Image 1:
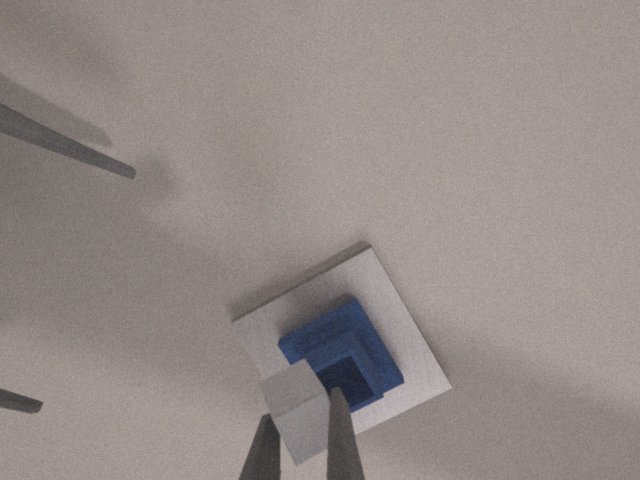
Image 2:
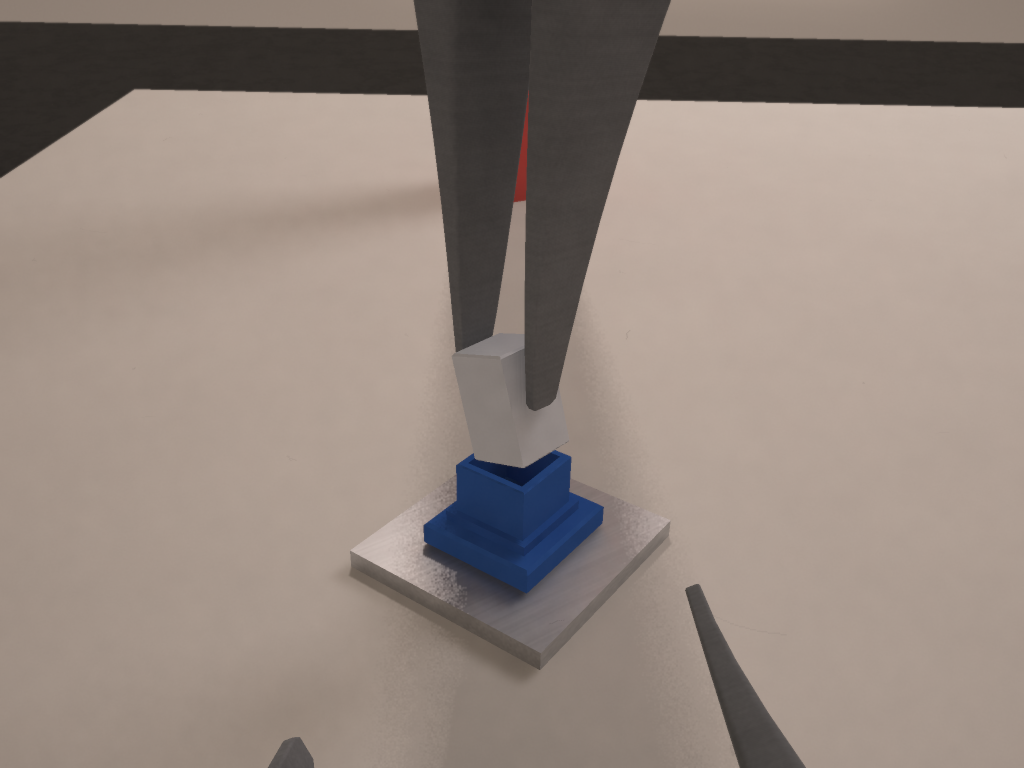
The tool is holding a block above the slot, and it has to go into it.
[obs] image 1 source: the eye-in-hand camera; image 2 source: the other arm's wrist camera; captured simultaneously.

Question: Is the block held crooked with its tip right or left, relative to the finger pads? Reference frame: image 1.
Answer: left

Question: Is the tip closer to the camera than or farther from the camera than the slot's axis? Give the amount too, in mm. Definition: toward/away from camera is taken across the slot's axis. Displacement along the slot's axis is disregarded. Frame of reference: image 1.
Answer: 3.9 mm closer

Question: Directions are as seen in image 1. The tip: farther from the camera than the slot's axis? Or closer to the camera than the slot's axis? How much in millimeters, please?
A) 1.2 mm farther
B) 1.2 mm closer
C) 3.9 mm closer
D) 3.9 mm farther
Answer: C

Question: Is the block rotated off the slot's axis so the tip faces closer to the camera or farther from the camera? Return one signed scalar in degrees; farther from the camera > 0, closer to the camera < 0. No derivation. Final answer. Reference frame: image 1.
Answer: 8

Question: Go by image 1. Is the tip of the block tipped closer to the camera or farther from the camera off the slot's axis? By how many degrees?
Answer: 8° farther

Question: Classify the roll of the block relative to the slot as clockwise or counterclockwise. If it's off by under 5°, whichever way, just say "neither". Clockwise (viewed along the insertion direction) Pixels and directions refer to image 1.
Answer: clockwise

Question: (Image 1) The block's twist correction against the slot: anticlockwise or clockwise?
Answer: The twist correction is anticlockwise.

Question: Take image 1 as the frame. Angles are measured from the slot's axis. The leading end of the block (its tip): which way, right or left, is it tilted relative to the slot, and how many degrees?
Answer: Left, 16°

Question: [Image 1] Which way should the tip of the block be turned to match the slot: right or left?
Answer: Right

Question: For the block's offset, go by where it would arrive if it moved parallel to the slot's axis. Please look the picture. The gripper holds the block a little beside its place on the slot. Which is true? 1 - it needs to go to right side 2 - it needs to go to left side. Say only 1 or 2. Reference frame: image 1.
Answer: 1
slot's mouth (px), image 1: [340, 386]
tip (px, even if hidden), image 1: [291, 391]
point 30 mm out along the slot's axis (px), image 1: [340, 435]
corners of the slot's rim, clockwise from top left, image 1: [306, 377], [350, 355], [375, 395], [331, 417]
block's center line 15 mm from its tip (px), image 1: [301, 410]
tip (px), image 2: [522, 451]
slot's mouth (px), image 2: [514, 459]
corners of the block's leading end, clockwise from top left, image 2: [478, 460], [521, 436], [566, 442], [524, 468]
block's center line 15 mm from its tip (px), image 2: [510, 394]
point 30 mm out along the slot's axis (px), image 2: [516, 360]
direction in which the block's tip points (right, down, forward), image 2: [0.20, 0.94, 0.28]
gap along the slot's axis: 13.6 mm
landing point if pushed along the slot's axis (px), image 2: [521, 497]
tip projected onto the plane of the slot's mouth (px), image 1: [295, 371]

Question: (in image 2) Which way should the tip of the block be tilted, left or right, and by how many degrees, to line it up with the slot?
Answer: Left, 13 degrees
